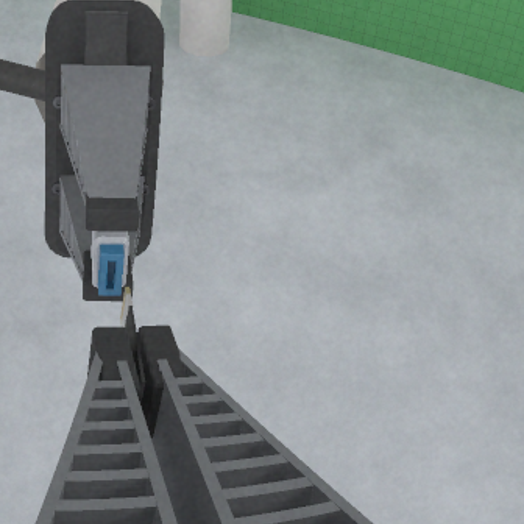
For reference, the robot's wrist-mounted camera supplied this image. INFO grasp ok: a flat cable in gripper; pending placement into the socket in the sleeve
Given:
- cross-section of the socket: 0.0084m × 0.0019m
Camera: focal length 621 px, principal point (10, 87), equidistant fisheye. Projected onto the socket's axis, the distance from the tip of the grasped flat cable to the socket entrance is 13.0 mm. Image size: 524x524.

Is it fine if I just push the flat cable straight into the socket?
Not yet. Tilt the flat cable's tail end 12° away from the camera, pivoting on its tip. Roll it 5° counterclockwise, as seen from its tail end. Shift the flat cable 2.8 mm left and 1.2 mm away from the camera. Then slide it straight in.

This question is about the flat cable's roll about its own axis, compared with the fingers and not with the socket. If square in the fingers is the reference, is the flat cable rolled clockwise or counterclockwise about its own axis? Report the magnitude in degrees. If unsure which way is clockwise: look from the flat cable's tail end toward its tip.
clockwise, 4°

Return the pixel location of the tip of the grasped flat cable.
(124, 302)

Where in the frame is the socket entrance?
(111, 276)

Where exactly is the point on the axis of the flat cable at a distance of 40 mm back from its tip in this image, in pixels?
(139, 398)

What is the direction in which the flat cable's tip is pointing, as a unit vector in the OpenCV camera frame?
[0.11, -0.07, 0.99]

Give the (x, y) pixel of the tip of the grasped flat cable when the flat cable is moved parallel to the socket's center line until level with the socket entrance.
(122, 270)

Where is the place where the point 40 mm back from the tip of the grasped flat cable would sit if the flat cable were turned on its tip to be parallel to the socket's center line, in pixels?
(134, 435)

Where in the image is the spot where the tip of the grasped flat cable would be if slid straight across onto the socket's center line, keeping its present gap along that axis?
(112, 307)

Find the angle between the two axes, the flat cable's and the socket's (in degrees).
12°
